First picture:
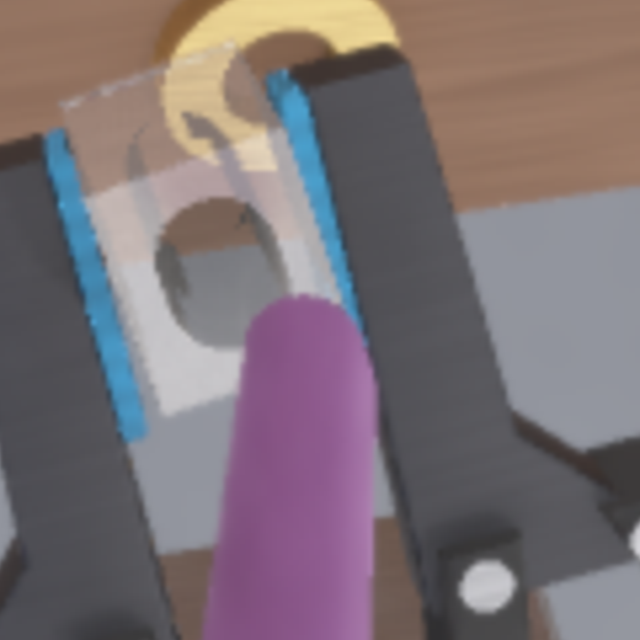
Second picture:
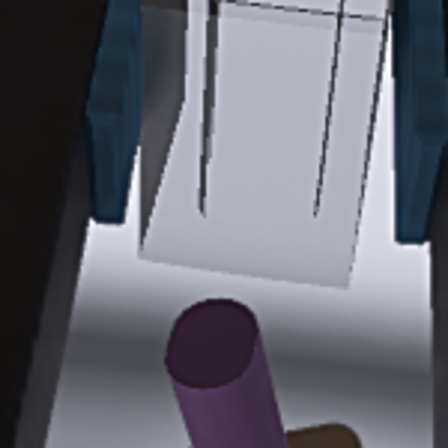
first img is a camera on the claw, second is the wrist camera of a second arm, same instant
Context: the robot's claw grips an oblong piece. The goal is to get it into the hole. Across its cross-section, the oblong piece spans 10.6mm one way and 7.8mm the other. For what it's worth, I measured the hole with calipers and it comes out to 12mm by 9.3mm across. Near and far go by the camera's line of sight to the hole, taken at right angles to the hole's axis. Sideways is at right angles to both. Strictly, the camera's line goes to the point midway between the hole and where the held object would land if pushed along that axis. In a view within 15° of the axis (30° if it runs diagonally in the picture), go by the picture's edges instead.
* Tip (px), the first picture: (309,368)
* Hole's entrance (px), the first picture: (223,274)
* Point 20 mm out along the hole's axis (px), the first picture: (261,370)
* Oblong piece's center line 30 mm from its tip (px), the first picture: (291,592)
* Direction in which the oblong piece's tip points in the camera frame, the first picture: [0.10, -0.41, 0.90]
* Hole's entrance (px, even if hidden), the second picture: (261,188)
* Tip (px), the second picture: (211,342)
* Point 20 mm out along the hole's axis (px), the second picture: (247,335)
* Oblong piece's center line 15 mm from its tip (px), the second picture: (236,430)
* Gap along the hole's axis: 21.4 mm
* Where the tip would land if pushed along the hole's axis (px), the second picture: (221,186)
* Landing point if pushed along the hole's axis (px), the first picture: (263,264)
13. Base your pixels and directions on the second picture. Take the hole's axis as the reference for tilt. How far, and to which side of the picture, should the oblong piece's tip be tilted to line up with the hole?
11° to the right
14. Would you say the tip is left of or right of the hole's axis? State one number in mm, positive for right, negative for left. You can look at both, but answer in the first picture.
3.0
